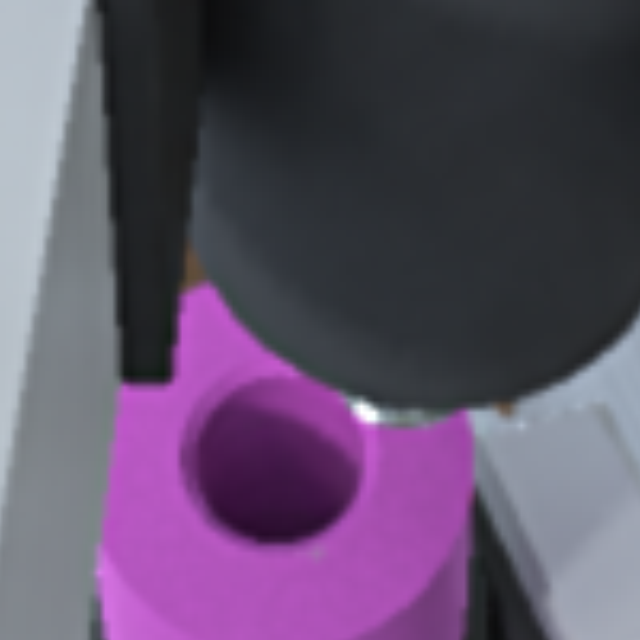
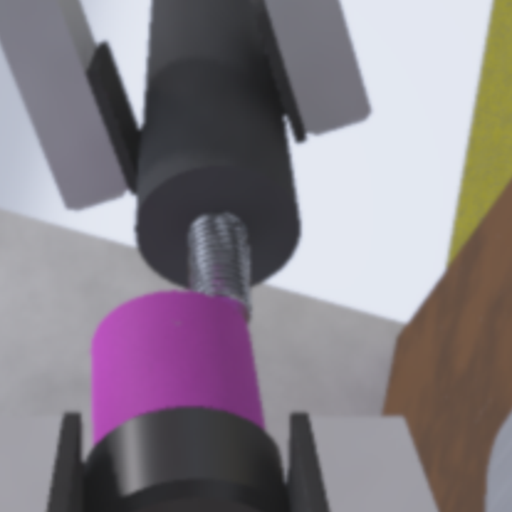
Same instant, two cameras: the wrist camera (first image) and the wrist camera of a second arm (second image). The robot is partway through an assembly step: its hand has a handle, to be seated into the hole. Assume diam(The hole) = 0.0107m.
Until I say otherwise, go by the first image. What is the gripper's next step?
Swing the handle's tail end 4° left and 2° to the near side, pivoting on its leading end. Move the handle 0.0077 m left and 0.0029 m to the near side. Then guide it straight in.
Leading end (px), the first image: (403, 356)
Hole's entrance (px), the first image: (279, 452)
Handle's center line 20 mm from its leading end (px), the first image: (429, 176)
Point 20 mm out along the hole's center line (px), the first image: (273, 294)
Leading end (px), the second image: (221, 317)
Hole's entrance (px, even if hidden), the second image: (171, 347)
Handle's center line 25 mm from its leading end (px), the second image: (217, 215)
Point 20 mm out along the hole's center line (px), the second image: (163, 257)
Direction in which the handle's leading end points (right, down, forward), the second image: [-0.01, 0.64, -0.77]
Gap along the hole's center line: 0.0062 m
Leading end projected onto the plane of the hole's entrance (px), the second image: (225, 347)
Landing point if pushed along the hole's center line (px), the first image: (402, 403)
